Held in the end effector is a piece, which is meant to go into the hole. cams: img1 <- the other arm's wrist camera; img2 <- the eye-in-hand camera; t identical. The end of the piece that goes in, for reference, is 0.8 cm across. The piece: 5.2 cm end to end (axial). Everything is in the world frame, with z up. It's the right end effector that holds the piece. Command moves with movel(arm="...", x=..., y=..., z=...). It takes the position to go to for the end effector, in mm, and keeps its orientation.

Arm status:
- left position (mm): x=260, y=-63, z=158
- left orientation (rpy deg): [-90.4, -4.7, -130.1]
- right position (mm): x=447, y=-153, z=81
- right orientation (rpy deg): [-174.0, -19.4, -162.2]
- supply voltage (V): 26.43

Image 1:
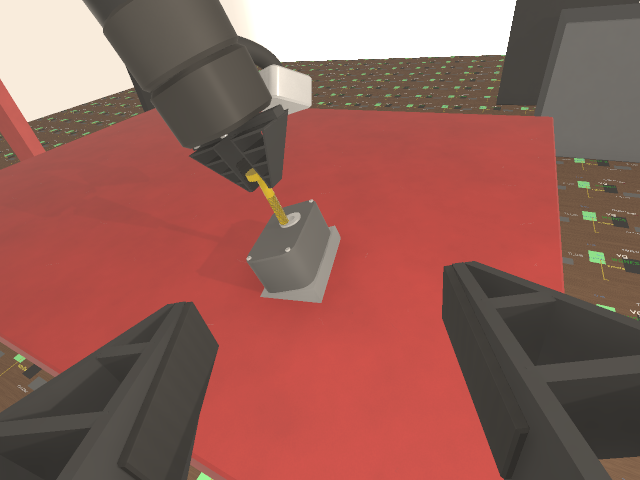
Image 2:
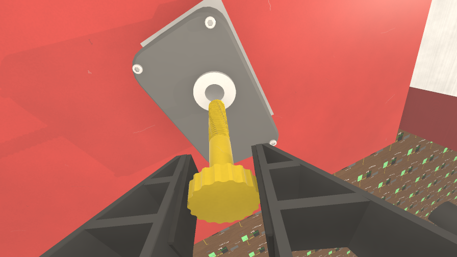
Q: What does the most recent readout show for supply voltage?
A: 26.43 V

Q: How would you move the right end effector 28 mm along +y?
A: movel(arm="right", x=447, y=-125, z=81)
